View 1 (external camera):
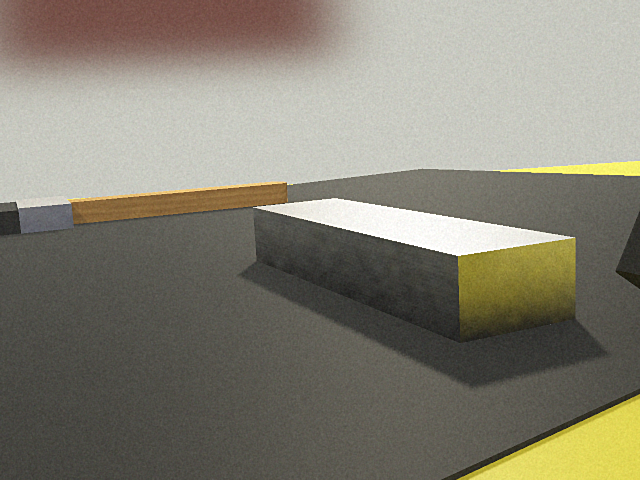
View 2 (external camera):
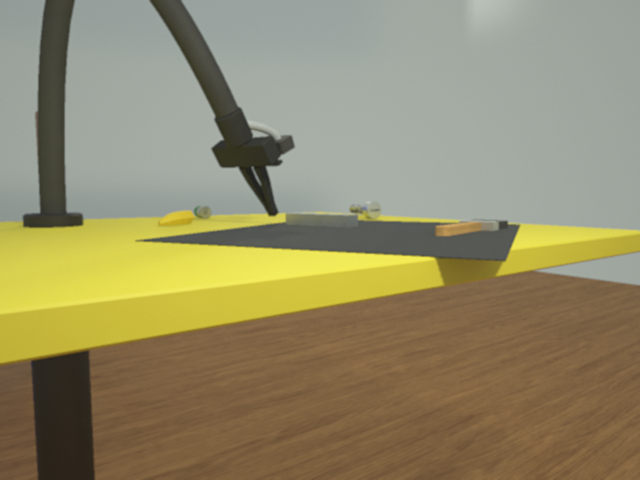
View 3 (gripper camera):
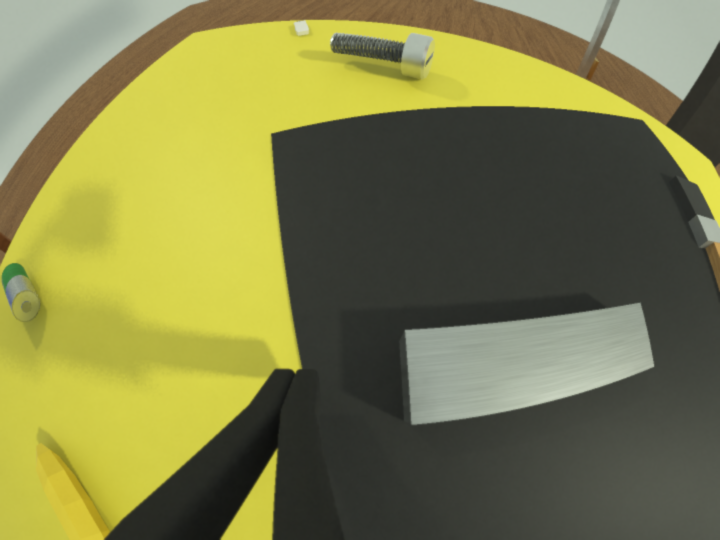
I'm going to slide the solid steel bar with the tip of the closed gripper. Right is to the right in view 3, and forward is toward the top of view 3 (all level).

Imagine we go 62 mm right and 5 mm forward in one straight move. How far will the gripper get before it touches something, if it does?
About 31 mm
